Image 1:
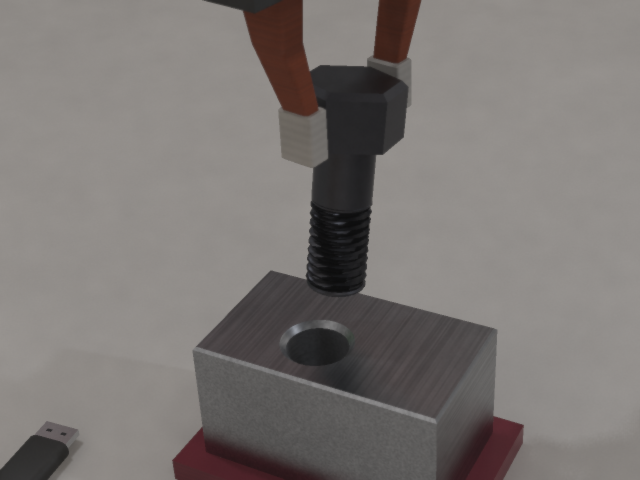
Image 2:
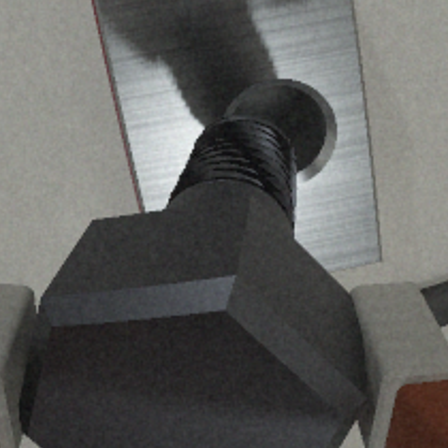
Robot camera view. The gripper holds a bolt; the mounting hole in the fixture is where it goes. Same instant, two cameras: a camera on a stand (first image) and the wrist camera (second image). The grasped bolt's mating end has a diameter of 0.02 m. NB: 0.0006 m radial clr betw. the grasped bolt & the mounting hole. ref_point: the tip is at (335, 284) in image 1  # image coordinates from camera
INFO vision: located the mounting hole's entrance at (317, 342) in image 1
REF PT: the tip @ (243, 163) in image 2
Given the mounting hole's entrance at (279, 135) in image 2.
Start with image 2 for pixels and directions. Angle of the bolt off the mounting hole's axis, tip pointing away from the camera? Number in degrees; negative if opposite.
3.0

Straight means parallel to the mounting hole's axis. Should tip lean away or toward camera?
toward

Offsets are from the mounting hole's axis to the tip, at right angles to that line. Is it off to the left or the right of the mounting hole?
left

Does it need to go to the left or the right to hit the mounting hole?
right

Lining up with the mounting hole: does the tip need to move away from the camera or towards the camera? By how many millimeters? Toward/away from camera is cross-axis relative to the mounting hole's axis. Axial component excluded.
Away, 4.1 mm

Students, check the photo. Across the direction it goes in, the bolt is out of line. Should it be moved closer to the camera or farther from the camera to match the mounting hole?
Farther

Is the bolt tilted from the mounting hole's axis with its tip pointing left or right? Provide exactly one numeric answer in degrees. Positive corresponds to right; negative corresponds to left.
8.6

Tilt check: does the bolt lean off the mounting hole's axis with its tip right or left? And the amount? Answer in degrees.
Right, 8.6 degrees
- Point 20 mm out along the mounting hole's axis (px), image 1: (314, 292)
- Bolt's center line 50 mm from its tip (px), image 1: (346, 141)
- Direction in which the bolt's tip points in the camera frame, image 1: [-0.06, 0.90, 0.43]
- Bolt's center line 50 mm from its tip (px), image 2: (205, 318)
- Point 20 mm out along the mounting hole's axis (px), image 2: (291, 173)
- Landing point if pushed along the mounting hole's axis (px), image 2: (237, 128)
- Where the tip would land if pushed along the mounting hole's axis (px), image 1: (337, 330)
